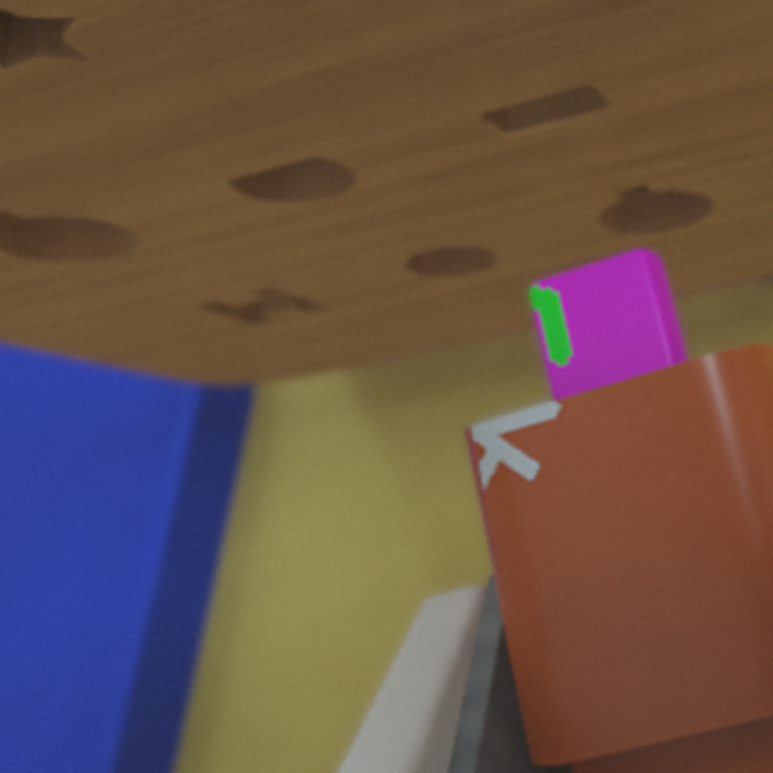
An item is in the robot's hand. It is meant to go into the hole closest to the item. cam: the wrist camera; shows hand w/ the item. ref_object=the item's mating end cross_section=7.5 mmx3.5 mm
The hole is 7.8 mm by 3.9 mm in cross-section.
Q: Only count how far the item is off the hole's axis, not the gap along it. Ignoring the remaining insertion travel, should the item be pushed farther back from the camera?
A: Yes.
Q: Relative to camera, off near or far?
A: Near
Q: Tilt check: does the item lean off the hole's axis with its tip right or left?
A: Left
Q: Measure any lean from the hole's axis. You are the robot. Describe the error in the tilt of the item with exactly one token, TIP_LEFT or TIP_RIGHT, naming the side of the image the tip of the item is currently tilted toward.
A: TIP_LEFT
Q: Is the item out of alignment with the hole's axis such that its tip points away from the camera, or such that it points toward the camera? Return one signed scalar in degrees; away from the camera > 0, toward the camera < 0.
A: -8
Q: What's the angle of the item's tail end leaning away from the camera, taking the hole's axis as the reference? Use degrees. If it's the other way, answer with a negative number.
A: 8
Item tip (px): (594, 269)
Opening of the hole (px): (547, 112)
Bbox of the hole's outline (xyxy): [479, 85, 613, 137]
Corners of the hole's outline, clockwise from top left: (479, 115), (591, 85), (613, 109), (506, 137)
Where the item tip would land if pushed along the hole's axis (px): (576, 90)
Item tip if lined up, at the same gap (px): (562, 287)
